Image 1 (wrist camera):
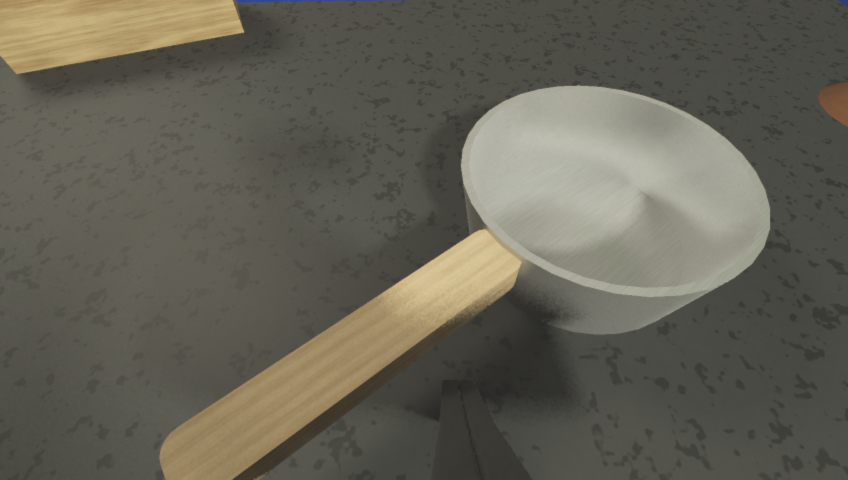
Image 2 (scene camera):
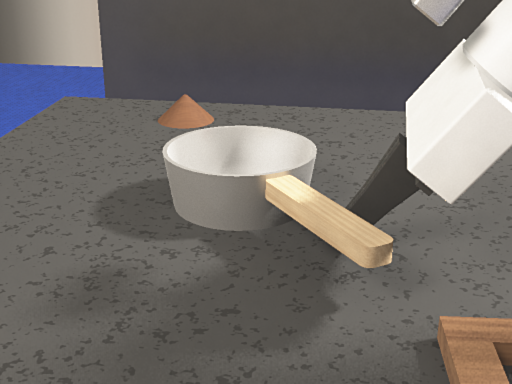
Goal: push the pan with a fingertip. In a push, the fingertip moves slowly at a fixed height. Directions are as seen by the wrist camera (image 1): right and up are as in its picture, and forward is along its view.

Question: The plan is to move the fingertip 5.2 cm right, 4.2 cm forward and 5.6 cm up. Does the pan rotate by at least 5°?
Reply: No.

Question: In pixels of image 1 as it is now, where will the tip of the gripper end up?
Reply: (558, 250)

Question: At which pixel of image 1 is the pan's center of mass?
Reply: (571, 223)

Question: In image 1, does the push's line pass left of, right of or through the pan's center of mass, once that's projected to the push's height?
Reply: Through it

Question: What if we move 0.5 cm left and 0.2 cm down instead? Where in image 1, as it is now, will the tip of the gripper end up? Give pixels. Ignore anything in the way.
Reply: (444, 406)
